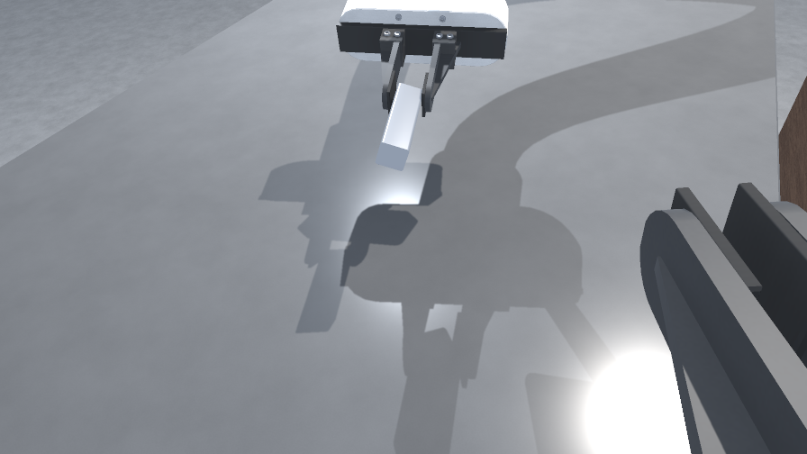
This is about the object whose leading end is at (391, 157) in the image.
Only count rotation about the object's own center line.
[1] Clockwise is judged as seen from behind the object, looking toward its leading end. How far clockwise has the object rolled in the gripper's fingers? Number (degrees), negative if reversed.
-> -16
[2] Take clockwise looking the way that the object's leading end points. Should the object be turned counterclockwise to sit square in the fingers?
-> no
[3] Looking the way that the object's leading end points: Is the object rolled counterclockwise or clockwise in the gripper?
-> counterclockwise
